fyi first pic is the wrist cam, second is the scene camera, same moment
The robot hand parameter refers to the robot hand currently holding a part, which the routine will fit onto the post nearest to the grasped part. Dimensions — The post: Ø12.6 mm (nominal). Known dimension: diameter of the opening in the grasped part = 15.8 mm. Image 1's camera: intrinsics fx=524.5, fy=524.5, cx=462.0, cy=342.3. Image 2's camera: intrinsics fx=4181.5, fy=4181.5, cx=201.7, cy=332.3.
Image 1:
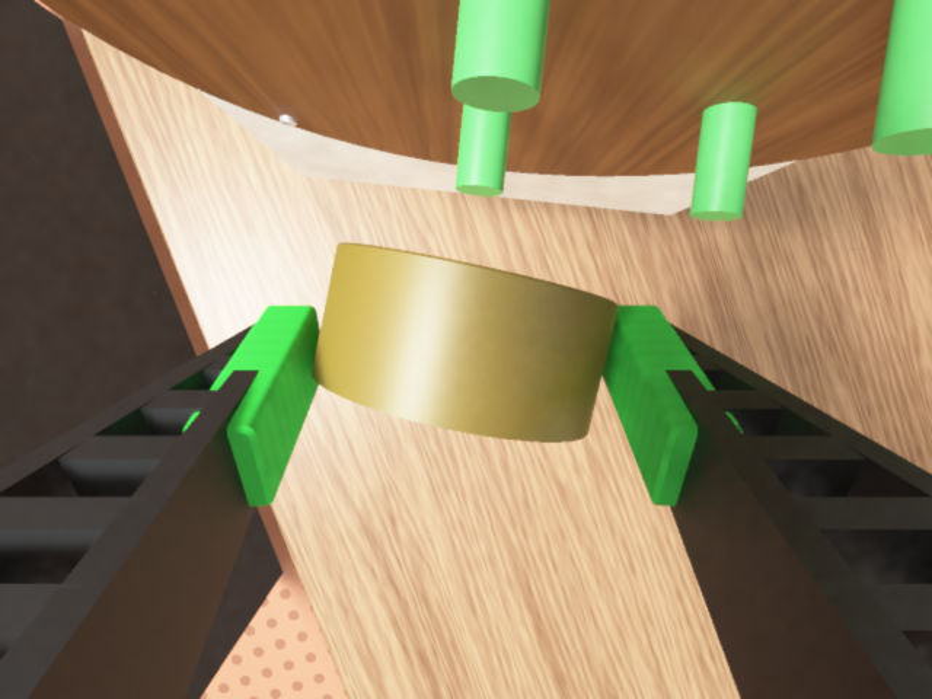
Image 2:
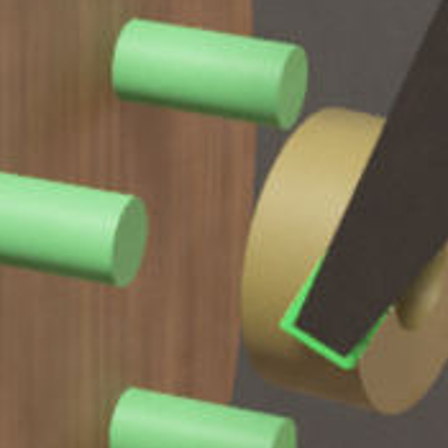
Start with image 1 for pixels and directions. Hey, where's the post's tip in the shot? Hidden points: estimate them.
(495, 95)

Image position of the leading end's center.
(477, 275)

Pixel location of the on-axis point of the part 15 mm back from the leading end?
(454, 381)

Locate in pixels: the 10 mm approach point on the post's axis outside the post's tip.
(487, 167)

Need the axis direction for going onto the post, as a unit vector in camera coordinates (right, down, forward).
[0.10, -0.99, -0.07]

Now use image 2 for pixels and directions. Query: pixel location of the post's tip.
(129, 242)

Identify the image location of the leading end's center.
(306, 246)

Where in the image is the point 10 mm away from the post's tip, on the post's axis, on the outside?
(196, 254)

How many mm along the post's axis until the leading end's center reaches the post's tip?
25.8 mm

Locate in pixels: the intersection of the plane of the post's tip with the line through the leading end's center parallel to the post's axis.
(129, 214)

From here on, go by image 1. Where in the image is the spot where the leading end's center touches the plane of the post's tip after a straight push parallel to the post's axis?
(497, 83)

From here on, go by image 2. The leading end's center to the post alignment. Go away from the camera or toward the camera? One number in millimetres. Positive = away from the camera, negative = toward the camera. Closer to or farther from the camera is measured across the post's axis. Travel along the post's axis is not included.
1.8

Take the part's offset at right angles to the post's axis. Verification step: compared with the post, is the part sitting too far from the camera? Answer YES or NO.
NO

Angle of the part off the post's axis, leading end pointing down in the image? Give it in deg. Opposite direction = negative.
-3

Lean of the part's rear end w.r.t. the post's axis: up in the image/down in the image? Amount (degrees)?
Down, 3°

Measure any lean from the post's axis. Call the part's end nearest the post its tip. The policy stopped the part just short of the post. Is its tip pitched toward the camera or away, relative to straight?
Its tip is pitched away from the camera.

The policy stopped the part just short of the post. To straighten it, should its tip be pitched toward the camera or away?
Its tip should be pitched toward the camera.

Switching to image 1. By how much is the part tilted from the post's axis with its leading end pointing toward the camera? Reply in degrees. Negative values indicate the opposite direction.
0
